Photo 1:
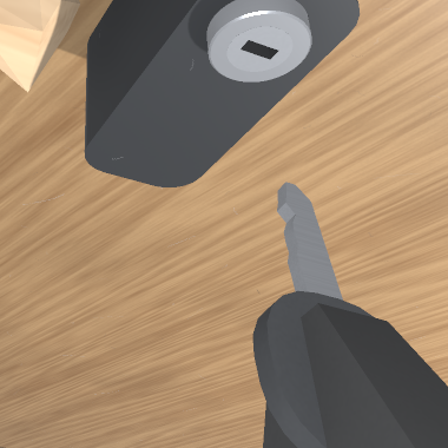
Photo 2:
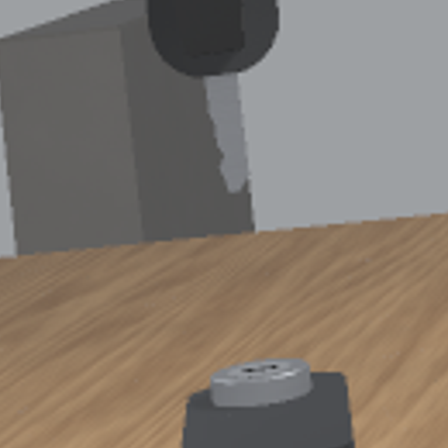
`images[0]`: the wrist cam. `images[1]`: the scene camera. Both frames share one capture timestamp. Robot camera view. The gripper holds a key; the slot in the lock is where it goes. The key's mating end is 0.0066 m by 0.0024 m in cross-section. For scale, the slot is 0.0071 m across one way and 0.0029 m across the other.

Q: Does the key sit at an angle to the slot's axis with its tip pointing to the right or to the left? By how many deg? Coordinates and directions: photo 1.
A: 6° left
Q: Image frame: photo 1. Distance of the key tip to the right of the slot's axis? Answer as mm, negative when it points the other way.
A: 1
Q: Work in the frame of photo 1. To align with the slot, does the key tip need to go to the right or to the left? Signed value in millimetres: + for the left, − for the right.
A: 1
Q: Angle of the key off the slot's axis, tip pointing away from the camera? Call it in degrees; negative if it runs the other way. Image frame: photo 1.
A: 8
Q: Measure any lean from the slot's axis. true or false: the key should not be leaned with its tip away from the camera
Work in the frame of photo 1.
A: true
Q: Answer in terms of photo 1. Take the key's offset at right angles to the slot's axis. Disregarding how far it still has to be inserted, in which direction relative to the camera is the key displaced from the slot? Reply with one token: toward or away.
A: toward
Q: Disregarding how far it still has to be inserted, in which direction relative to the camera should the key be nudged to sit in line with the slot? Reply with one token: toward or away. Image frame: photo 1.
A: away
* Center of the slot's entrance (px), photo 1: (259, 49)
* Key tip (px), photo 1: (286, 187)
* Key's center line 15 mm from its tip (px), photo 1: (307, 257)
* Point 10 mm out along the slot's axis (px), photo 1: (264, 88)
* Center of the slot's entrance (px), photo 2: (259, 369)
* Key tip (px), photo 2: (234, 192)
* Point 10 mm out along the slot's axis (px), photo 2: (253, 318)
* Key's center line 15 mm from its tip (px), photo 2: (225, 116)
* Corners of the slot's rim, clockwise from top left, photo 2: (241, 370), (277, 365), (277, 368), (241, 373)
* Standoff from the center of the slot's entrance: 35 mm
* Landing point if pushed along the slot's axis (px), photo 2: (255, 366)
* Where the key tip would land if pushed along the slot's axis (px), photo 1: (264, 38)
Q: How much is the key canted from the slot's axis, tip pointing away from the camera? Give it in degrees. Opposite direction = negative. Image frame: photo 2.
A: -10
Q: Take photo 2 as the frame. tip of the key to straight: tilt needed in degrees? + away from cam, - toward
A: +10°
